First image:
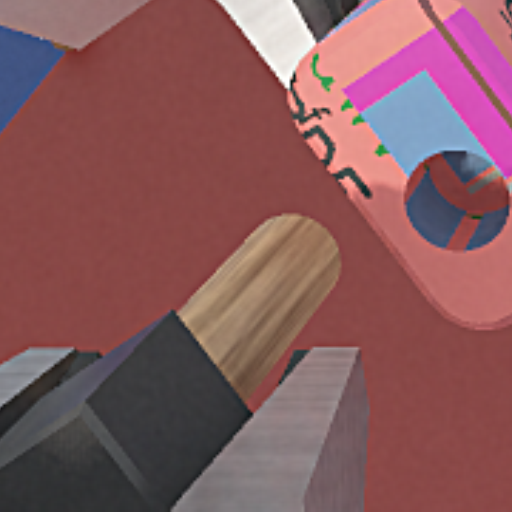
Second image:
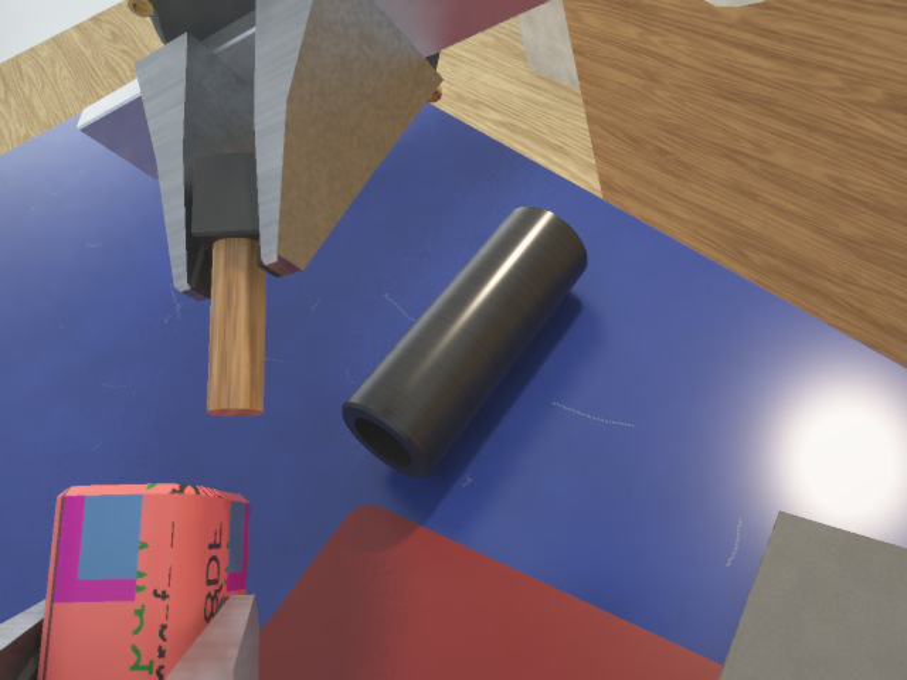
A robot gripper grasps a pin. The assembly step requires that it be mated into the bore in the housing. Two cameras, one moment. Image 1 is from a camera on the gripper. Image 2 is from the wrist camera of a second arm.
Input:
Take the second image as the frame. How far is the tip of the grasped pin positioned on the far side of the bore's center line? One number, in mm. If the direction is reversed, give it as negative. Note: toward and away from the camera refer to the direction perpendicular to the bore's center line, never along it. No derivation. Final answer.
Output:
-9.2
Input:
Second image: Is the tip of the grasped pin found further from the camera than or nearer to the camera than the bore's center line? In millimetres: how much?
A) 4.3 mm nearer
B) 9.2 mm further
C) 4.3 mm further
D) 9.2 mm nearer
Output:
D
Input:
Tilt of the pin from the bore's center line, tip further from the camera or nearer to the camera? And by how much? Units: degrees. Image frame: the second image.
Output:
Further, 1°
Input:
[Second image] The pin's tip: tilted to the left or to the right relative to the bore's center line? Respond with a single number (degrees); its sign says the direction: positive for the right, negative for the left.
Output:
1
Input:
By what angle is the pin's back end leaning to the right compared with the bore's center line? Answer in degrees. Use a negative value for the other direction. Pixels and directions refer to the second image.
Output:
-1
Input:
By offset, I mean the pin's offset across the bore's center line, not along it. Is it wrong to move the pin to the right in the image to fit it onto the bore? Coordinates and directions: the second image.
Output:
Yes
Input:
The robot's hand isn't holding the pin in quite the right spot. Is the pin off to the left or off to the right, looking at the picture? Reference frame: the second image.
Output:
It's off to the right.
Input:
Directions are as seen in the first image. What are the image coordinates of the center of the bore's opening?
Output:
(457, 201)
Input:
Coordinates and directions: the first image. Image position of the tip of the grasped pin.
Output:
(293, 260)
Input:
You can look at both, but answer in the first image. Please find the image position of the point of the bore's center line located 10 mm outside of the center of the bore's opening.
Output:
(431, 244)
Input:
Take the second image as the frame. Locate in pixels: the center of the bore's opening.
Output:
(179, 493)
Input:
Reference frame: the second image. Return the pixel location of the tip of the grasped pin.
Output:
(235, 412)
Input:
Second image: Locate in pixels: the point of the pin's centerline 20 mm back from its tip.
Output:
(238, 291)
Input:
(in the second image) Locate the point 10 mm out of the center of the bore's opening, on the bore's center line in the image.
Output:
(183, 432)
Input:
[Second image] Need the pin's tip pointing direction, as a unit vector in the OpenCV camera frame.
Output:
[0.04, 0.97, -0.23]
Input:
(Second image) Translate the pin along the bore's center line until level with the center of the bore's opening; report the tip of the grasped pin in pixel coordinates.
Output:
(231, 489)
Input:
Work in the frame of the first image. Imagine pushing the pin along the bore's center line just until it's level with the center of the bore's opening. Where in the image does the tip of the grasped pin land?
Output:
(334, 207)
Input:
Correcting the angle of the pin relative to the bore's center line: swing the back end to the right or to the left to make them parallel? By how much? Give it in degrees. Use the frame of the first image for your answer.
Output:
0°
